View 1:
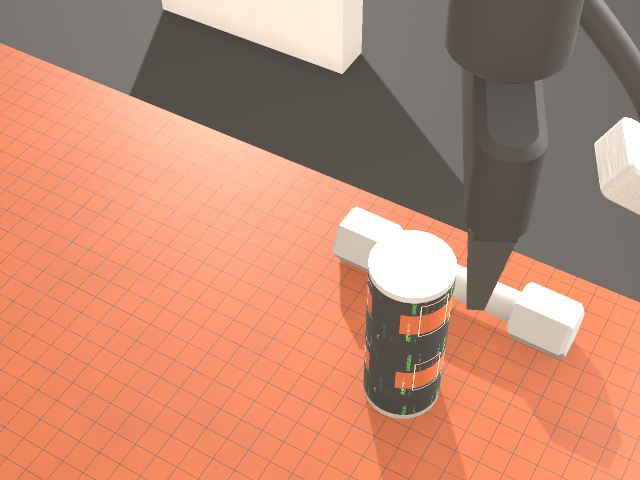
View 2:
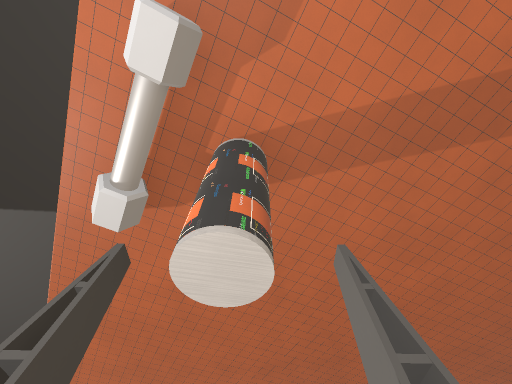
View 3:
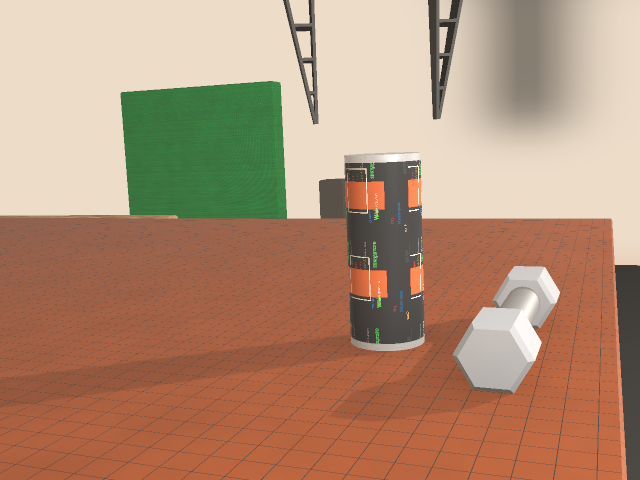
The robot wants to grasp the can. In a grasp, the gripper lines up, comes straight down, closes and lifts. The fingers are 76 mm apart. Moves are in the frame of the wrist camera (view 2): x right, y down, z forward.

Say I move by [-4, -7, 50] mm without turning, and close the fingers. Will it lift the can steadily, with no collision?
Yes

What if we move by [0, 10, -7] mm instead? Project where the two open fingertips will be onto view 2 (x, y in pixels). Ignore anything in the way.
[117, 288] and [341, 290]

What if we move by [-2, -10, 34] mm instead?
[157, 216] and [309, 216]

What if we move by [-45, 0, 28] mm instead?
[60, 239] and [220, 240]

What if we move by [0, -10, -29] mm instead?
[72, 241] and [370, 243]

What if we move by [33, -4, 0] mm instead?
[217, 243] and [426, 244]

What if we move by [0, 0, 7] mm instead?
[137, 249] and [329, 250]

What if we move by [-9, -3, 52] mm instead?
[157, 227] and [291, 227]

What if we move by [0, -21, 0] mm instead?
[127, 195] and [335, 196]
